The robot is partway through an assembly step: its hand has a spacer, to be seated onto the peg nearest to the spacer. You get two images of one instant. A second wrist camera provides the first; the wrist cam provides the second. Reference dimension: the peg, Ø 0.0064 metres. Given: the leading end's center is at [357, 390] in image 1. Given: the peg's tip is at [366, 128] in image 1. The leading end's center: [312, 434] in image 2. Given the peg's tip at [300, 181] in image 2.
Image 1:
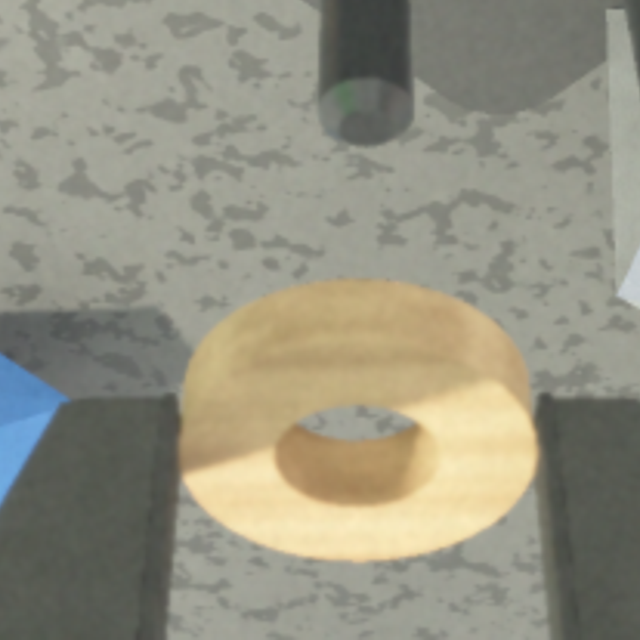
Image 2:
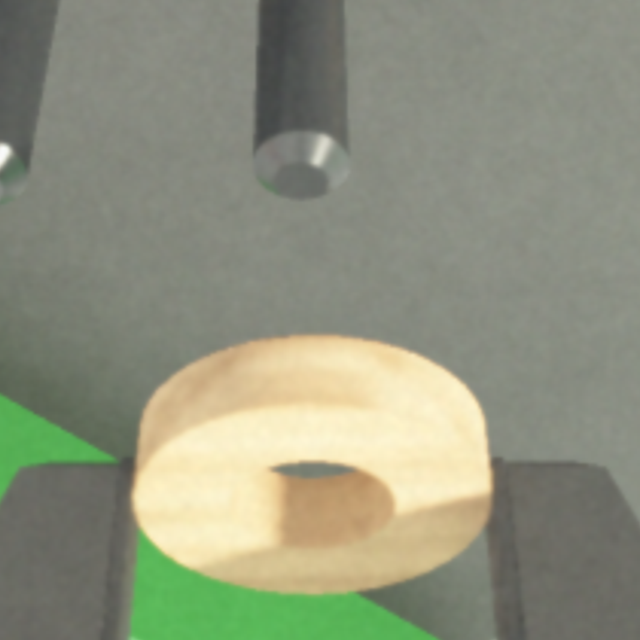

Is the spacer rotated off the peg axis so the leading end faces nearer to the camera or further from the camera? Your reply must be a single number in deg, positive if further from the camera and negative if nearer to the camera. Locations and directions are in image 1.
3

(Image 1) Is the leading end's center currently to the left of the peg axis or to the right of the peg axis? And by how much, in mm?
1 mm left

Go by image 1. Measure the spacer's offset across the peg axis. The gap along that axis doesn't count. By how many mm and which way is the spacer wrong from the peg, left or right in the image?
1 mm left
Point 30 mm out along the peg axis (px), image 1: [371, 560]
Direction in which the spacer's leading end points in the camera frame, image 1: [0.00, -0.59, 0.81]
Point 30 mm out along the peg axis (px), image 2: [299, 607]
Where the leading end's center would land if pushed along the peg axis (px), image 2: [311, 178]
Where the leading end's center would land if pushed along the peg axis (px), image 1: [355, 131]

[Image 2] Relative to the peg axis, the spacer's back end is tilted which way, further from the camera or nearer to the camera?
Further
